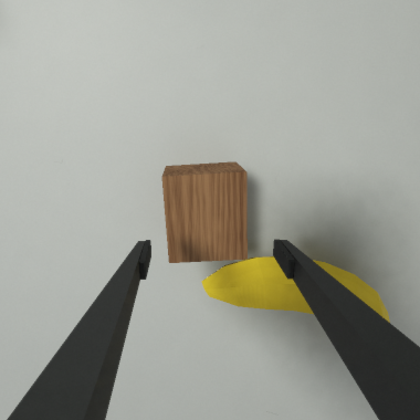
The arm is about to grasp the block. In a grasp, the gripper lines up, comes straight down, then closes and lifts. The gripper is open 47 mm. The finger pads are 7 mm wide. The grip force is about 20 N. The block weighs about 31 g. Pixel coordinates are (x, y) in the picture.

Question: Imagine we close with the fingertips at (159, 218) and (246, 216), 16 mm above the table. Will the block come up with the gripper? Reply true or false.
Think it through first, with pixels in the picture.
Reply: Way in: clear.
The fingers overlap it by 11 mm from their tips.
Width at the pads: 39 mm
Once gripped, the pads press on it head-on.
Weight: about 31 g
Center of mass: (204, 209), 3 mm horizontally from the middle of where it's gripped
The pads can hold that.
Answer: true
